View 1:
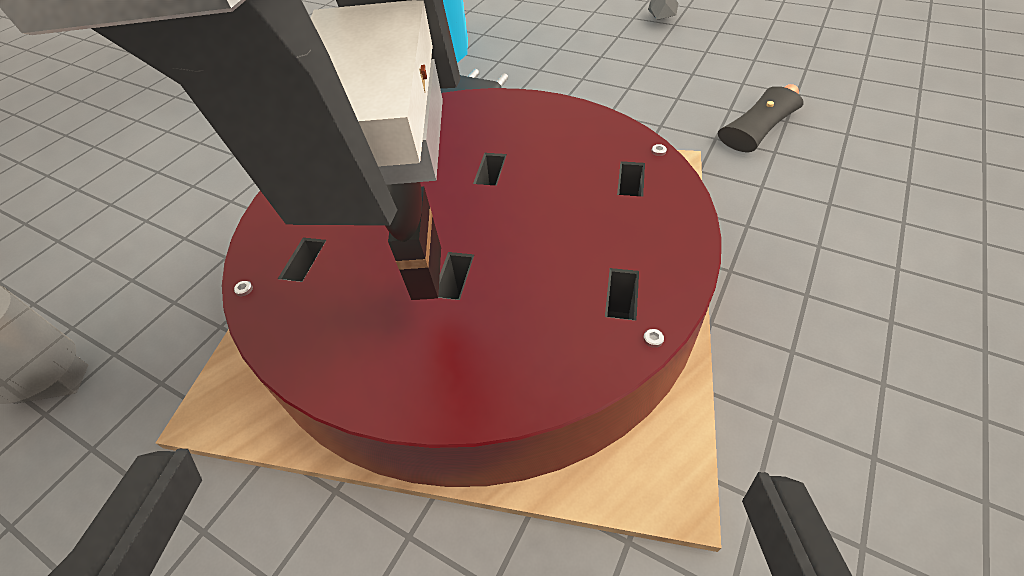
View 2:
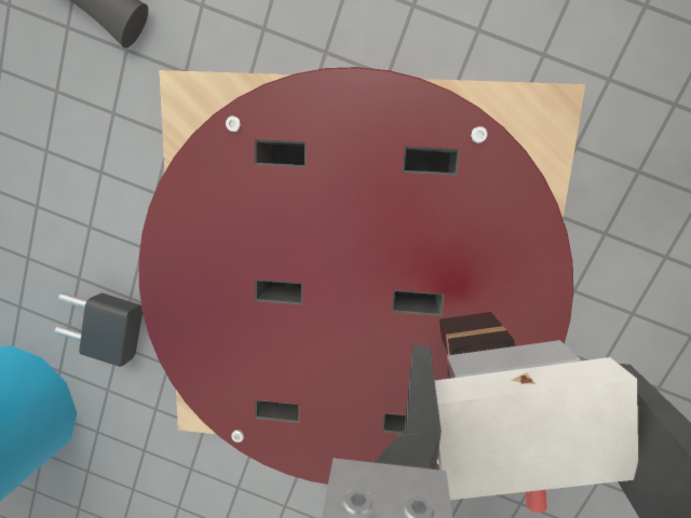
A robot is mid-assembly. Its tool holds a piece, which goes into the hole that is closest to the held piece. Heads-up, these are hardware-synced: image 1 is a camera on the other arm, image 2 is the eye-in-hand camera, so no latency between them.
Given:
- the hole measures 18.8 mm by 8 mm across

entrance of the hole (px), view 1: [453, 275]
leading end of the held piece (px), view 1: [427, 274]
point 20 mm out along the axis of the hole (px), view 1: [444, 232]
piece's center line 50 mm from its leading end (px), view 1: [379, 130]
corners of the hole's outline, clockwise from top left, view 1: [449, 253], [471, 255], [458, 298], [434, 295]
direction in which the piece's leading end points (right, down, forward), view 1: [0.08, 0.58, 0.81]
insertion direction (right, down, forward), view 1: [0.07, 0.63, 0.77]
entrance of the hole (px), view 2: [417, 303]
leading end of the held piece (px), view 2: [465, 324]
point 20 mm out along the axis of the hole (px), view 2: [420, 320]
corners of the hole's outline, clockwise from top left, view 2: [394, 291], [442, 295], [440, 314], [393, 310]
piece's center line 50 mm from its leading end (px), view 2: [511, 399]
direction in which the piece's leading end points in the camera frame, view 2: [0.04, -0.24, 0.97]
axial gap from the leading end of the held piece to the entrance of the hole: 18.4 mm
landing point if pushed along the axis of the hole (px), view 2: [458, 308]
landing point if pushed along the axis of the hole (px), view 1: [438, 313]

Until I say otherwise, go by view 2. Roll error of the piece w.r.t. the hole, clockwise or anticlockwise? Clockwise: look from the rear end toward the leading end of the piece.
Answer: anticlockwise

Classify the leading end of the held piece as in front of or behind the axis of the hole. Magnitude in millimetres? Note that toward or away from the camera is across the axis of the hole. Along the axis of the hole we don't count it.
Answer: behind, 6.6 mm

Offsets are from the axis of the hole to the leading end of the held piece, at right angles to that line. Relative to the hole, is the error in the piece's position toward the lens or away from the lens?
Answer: Away from the lens

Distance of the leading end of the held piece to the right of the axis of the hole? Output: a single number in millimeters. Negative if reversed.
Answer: 14.7

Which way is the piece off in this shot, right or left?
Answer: It's off to the right.

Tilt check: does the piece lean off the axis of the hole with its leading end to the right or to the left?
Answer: left

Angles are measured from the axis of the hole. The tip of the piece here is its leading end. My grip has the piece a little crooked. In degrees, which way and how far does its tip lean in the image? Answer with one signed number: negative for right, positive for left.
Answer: 3°

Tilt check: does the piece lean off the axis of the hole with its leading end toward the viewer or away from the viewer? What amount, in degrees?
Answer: toward, 1°

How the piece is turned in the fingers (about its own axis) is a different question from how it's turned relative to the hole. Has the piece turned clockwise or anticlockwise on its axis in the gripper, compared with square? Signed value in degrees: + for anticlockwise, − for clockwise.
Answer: 13

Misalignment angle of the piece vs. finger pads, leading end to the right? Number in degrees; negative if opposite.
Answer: -4

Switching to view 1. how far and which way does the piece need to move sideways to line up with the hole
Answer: 7.8 mm right

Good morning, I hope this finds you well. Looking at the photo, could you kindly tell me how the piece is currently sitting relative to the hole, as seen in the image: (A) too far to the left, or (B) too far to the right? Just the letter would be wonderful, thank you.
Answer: A
